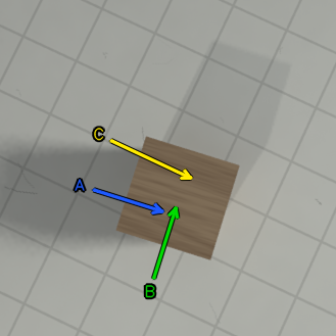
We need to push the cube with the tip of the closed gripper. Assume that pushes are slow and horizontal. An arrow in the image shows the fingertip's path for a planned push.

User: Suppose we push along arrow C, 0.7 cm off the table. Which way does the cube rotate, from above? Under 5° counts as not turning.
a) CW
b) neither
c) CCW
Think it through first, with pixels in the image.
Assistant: The push goes from [111, 140] to [190, 177].
In the image, it goes mostly right.
The center of mass is at [180, 196].
The push's line passes above the center of mass.
Pushing right, above the center of mass, turns it clockwise.
Answer: a
